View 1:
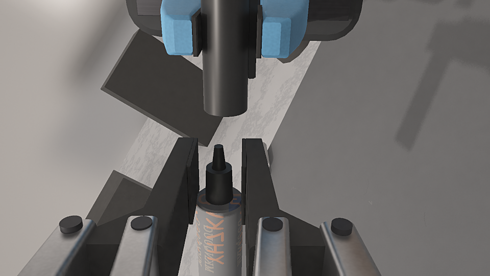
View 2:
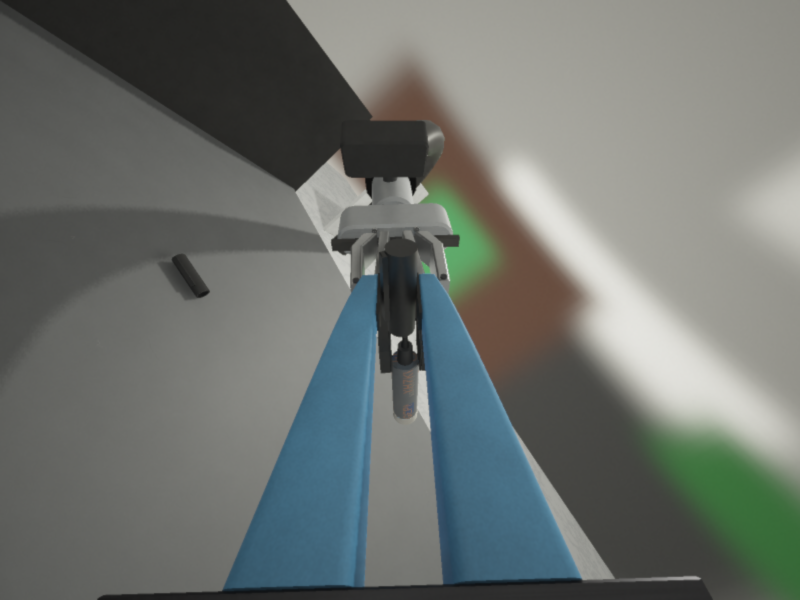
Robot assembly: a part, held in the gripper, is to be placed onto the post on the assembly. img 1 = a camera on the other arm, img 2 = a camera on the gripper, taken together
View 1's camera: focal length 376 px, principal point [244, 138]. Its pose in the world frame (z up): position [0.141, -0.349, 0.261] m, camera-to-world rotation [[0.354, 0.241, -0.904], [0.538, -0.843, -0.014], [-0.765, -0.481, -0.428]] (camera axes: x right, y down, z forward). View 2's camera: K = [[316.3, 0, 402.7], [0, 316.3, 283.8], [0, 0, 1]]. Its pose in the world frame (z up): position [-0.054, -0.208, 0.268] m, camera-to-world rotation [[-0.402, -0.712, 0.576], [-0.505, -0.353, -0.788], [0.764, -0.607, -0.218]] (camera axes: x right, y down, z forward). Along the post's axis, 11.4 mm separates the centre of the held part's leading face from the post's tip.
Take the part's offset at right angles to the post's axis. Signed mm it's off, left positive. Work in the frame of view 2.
2.0 mm

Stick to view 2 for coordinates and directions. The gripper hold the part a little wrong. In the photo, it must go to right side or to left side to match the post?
Right side

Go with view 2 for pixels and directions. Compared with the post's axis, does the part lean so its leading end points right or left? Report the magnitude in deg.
0°

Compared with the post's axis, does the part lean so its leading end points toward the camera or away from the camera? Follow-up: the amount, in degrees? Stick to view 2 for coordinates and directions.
away, 1°

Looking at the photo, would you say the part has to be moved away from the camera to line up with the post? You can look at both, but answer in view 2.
Yes

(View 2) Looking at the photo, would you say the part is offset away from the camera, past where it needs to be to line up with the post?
No
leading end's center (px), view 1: [225, 109]
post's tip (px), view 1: [218, 146]
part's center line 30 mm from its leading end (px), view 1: [225, 13]
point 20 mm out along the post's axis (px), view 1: [217, 88]
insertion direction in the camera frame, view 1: [-0.02, 0.90, 0.45]
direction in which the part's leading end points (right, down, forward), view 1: [-0.02, 0.91, 0.42]
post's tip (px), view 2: [405, 336]
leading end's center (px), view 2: [401, 327]
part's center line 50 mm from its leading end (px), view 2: [401, 247]
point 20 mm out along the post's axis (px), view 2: [405, 309]
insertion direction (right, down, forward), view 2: [0.00, 0.78, 0.63]
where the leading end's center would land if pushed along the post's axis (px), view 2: [401, 341]
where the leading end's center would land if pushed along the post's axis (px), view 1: [225, 140]
